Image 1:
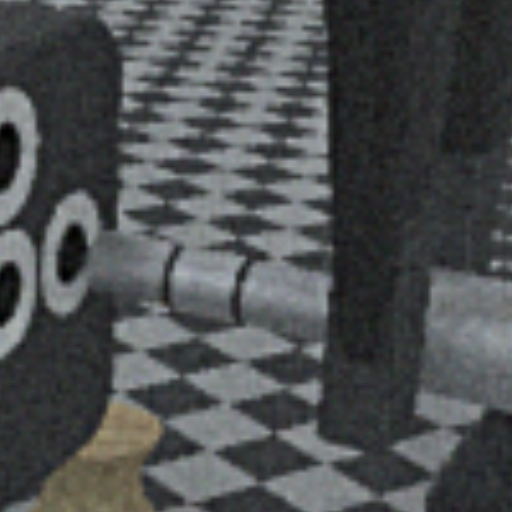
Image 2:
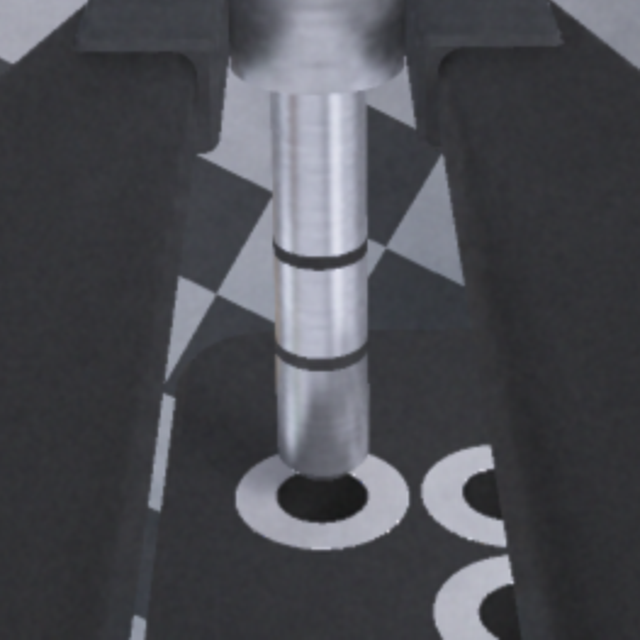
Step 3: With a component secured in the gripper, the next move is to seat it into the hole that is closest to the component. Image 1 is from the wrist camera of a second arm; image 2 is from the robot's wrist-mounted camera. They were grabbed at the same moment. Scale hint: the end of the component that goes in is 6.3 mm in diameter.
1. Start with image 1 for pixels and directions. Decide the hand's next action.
It's lined up and straight, so guide it straight in.
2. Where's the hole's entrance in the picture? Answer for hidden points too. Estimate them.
(70, 253)
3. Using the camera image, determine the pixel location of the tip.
(94, 259)
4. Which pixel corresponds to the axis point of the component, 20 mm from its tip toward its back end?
(277, 298)
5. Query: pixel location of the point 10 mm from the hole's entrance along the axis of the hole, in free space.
(159, 272)
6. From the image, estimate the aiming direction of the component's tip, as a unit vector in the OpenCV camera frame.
[-0.91, -0.26, 0.34]
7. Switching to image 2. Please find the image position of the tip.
(323, 462)
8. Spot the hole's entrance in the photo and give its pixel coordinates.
(322, 496)
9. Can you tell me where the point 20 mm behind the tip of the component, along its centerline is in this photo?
(319, 201)
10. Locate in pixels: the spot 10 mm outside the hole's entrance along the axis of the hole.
(320, 369)
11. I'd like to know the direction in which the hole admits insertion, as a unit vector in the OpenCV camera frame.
[0.02, 0.96, 0.28]
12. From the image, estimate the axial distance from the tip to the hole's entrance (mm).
2.8
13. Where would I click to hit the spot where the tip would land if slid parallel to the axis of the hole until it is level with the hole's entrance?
(323, 496)
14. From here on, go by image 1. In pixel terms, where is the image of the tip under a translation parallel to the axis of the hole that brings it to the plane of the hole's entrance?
(70, 254)
